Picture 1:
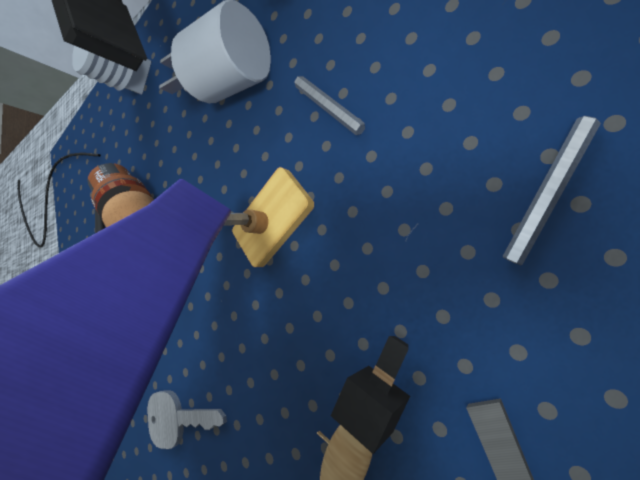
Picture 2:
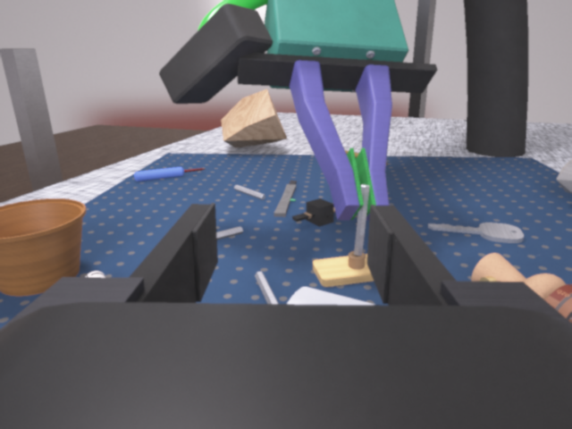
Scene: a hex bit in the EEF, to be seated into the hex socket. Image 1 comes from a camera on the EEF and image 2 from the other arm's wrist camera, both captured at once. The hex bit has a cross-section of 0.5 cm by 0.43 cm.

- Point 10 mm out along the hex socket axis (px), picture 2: x=357, y=237
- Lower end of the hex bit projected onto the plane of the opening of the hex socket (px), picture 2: x=357, y=255
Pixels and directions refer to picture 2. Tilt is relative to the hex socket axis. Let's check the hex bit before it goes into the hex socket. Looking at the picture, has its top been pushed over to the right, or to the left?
Right
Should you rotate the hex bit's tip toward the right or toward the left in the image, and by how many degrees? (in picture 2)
Toward the right, 3°
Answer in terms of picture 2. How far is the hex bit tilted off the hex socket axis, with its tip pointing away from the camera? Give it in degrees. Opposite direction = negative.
-7
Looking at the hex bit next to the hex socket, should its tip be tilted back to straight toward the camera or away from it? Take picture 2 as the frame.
Its tip should be tilted back away from the camera.
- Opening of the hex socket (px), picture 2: x=357, y=254
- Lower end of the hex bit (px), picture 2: x=357, y=254
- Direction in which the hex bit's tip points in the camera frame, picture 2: [-0.06, 0.97, 0.24]
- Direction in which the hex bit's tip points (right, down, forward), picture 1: [0.55, -0.05, 0.83]
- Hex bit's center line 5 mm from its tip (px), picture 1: x=235, y=219
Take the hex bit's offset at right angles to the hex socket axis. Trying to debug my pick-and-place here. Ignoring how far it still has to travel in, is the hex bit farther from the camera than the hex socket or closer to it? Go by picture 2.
Closer
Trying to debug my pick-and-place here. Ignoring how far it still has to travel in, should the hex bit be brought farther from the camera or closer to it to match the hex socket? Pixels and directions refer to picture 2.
Farther
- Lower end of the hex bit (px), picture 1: x=245, y=218
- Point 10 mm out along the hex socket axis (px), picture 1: x=226, y=217
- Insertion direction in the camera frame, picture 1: [0.55, 0.08, 0.83]
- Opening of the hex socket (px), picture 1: x=247, y=220
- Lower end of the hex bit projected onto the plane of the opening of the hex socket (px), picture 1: x=246, y=218
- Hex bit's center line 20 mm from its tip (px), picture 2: x=361, y=219
